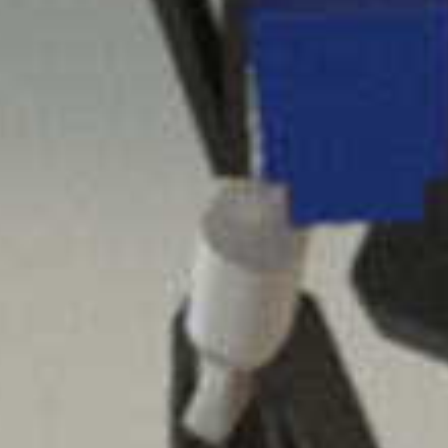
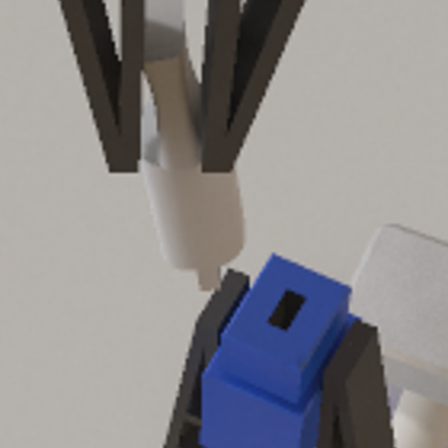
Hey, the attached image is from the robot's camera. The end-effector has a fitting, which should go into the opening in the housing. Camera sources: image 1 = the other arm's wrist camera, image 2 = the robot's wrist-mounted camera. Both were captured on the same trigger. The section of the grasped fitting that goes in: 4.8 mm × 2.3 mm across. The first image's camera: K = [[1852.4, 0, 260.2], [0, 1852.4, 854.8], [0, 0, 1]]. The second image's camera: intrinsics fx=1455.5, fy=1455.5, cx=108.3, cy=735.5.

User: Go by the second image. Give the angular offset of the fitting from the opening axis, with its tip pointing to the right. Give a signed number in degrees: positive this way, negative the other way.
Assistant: +9
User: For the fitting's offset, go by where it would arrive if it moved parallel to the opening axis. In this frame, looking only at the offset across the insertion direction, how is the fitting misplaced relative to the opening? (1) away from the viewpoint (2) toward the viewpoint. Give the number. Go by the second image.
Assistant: 2
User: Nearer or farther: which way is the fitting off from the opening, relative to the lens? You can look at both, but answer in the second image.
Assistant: Nearer
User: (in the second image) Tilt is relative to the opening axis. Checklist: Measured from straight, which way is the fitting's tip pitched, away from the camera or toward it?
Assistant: The tip is pitched 5° toward the camera.
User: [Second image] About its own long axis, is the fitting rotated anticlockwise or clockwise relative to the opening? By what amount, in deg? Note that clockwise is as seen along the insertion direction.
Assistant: anticlockwise, 30 degrees
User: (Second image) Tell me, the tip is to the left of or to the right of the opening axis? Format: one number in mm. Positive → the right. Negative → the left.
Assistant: -8.7
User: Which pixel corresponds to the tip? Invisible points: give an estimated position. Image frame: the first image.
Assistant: x=266, y=177
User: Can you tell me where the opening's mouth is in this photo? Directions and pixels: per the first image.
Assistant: x=352, y=157
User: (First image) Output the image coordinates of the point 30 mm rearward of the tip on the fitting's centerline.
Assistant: x=229, y=377
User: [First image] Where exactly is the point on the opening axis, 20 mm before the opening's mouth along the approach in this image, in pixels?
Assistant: x=355, y=308
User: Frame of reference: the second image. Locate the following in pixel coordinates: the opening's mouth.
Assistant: x=286, y=310
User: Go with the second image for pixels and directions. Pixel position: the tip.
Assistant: x=210, y=273
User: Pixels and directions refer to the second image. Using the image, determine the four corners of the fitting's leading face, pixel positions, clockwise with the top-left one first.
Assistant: x=199, y=257, x=220, y=254, x=221, y=289, x=200, y=292
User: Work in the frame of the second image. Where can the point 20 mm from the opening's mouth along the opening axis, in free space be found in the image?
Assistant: x=300, y=193
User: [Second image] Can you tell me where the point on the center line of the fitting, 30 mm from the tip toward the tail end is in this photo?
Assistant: x=165, y=46
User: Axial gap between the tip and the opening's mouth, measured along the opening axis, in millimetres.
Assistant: 9.0 mm
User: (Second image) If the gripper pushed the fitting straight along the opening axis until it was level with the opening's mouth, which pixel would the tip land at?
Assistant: x=209, y=322
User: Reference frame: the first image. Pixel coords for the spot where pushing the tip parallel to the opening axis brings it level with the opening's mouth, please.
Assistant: x=259, y=102
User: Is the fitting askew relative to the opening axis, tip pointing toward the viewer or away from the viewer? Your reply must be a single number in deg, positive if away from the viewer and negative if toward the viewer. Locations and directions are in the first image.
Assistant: 0
